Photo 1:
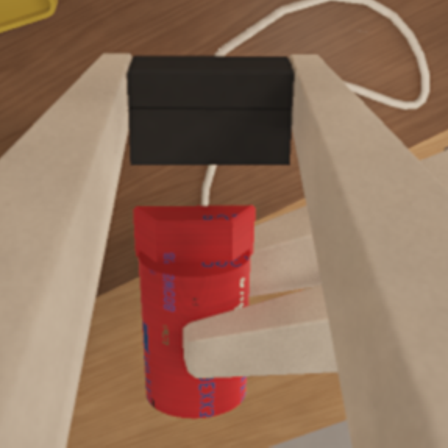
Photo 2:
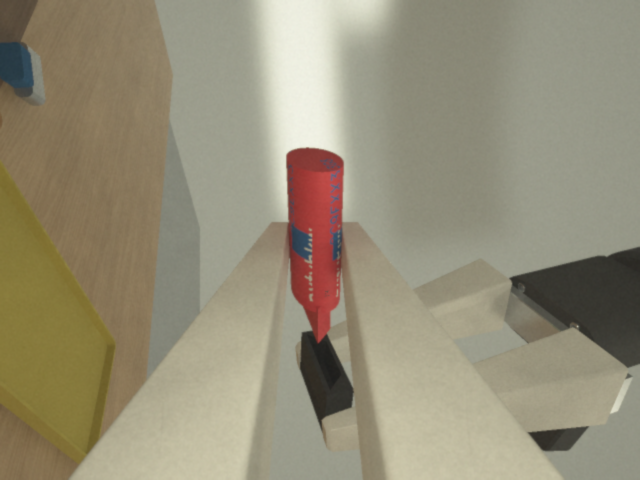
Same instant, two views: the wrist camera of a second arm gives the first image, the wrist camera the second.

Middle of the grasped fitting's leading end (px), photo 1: (194, 212)
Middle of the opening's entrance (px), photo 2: (325, 358)
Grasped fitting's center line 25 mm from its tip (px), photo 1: (195, 286)
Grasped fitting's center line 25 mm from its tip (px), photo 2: (314, 264)
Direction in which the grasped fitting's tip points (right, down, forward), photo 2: [0.00, 0.89, 0.46]
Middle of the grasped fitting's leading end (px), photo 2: (315, 316)
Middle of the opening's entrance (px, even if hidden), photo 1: (210, 154)
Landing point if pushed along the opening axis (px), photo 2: (312, 353)
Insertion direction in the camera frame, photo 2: [-0.05, 0.89, 0.44]
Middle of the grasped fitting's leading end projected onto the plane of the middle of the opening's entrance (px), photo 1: (193, 146)
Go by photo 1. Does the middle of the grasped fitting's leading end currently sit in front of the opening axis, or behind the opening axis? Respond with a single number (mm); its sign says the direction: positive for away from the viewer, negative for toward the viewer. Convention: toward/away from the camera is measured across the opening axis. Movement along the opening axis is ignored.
4
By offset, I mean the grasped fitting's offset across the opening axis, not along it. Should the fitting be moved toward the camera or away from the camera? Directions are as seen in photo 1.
toward the camera
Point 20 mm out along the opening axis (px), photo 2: (328, 320)
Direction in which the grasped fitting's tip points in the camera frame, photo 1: [0.01, -0.92, -0.40]
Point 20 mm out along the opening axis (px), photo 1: (210, 223)
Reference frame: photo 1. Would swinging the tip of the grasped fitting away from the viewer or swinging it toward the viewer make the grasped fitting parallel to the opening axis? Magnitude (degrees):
3 deg away
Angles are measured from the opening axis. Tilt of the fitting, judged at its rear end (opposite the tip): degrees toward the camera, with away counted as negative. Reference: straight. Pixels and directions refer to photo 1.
-3°
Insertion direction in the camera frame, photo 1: [0.01, -0.94, -0.35]
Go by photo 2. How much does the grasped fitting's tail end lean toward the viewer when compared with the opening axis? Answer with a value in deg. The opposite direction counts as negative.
1
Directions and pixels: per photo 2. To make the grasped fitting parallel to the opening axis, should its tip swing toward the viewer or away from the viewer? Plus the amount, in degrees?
1 deg toward
